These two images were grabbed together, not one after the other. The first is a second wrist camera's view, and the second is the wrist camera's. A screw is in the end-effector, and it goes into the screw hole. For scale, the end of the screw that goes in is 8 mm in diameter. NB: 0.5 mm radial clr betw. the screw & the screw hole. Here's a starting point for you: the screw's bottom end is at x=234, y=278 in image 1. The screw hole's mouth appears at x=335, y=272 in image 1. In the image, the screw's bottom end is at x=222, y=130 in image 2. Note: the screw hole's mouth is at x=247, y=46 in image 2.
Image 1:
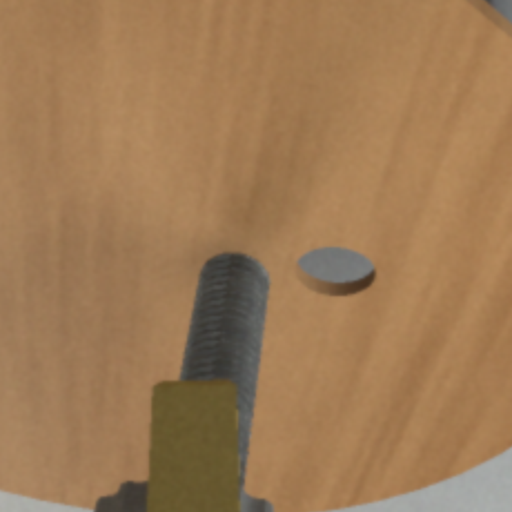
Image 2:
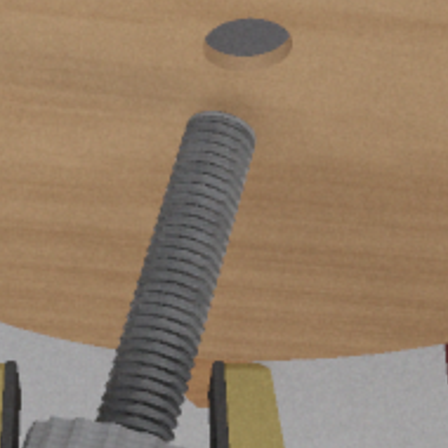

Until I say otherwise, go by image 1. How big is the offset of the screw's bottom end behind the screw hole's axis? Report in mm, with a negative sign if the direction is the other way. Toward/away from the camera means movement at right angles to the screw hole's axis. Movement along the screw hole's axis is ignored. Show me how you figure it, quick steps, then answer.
Image 1: tip at x=234, y=278, screw hole at x=335, y=272
Image 2: tip at x=222, y=130, screw hole at x=247, y=46
Let g be the gap along the axis, d the offset away from image 1's camera, and s the offset to the right in image 1
s ≈ -10.9 mm
In image 1 it looks 1.6 mm out along the axis: 0.8 g + 0.6 d + 0.03 s = 1.6
In image 2 it looks -3.0 mm across the axis (right is positive): 0.99 d + 0.17 s = -3.0
Solving: g = 3.3 mm, d = -1.2 mm
Final answer: -1.2

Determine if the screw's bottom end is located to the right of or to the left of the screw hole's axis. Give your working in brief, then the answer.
Tip at x=234, y=278, screw hole at x=335, y=272
Gap along the axis ≈ 3.2 mm
Pushed straight in, it lands at x=237, y=255
Its miss has a component of 98.4 px to the left
Scale that way ≈ 8.99 px/mm
Offset = 98.4 / 8.99 = 10.9 mm
Final answer: Left

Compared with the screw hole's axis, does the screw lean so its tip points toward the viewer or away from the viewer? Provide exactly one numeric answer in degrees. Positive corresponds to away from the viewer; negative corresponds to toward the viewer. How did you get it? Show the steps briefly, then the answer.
If it were straight, the screw would be seen about 54° from end-on
It's seen about 39° from end-on
Its back end leans 54 - 39 = 15° toward the viewer, so its tip points away from the viewer
Final answer: 15
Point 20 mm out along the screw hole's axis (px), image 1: x=322, y=427
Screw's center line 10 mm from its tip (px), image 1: x=225, y=338
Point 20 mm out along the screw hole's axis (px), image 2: x=252, y=222
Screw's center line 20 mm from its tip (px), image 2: x=174, y=292
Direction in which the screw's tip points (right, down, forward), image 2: [0.28, -0.87, 0.42]
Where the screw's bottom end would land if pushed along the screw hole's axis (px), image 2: x=221, y=105

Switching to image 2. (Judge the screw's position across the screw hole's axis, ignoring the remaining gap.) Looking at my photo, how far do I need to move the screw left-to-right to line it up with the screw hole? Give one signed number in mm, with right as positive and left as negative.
+2.8 mm

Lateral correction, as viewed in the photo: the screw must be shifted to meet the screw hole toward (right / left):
Right
